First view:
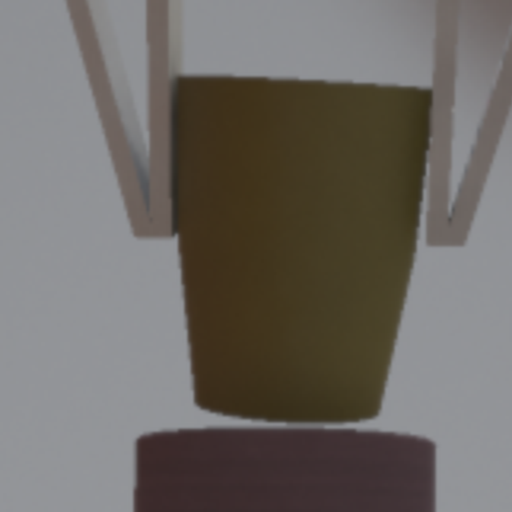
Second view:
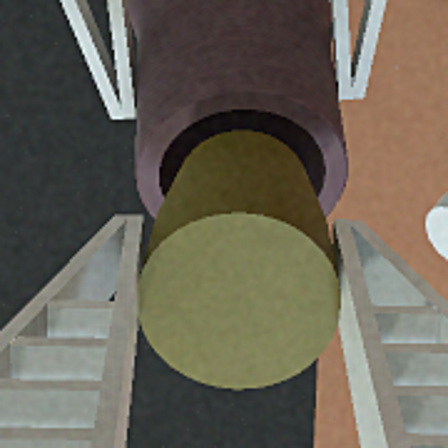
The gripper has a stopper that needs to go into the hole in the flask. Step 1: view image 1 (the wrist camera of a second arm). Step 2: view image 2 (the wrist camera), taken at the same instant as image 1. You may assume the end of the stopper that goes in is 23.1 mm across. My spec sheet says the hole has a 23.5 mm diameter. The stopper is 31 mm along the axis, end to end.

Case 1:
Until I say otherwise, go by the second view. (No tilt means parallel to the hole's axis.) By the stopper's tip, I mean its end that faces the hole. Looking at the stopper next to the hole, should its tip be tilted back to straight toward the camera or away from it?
Its tip should be tilted back toward the camera.
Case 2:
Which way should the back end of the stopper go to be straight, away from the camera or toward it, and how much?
Away from the camera, 15 degrees.
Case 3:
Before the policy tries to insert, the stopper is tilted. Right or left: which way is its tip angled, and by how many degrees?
Right, 3 degrees
